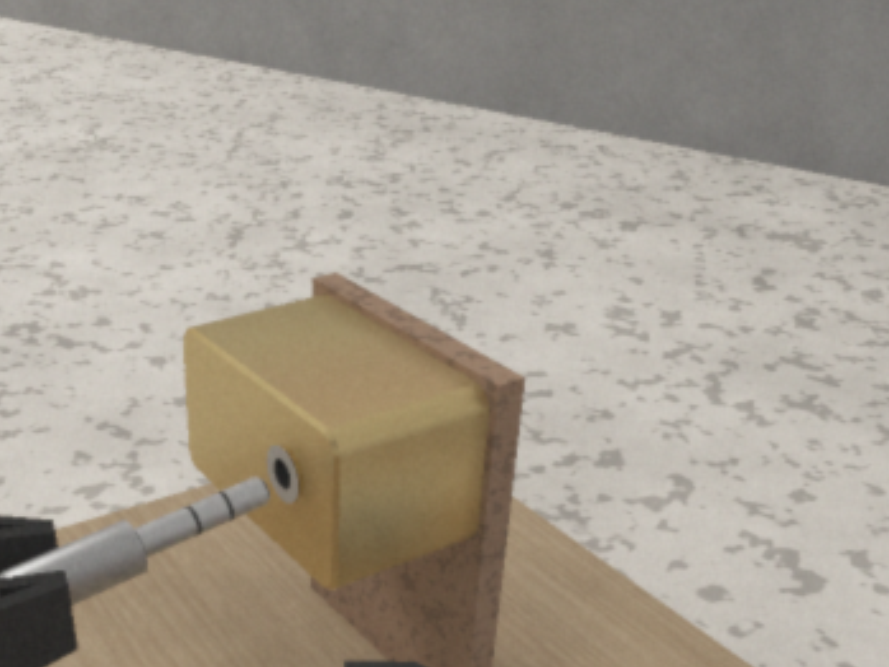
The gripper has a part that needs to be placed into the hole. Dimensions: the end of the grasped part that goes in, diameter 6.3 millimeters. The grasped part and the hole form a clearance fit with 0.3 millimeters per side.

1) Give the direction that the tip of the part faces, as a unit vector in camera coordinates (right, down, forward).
[0.85, -0.38, 0.36]
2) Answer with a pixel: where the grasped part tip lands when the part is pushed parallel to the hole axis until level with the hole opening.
[291, 480]
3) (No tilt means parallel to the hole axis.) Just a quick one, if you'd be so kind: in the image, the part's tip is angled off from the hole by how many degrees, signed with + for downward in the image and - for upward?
-6°
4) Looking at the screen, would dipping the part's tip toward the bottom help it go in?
Yes
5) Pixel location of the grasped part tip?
[264, 489]
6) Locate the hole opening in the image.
[282, 474]
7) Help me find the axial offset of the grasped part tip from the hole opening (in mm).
6.7 mm
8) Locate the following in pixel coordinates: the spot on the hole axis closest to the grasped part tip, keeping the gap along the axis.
[255, 482]
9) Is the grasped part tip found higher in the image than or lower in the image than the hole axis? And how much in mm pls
Lower, 1.8 mm
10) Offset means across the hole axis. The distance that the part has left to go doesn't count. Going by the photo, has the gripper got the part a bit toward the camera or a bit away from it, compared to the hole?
A bit toward the camera, 3.4 mm.
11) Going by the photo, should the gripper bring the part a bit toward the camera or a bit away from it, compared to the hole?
A bit away from the camera, 3.4 mm.
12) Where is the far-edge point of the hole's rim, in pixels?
[275, 476]
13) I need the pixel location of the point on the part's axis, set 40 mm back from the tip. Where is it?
[88, 566]
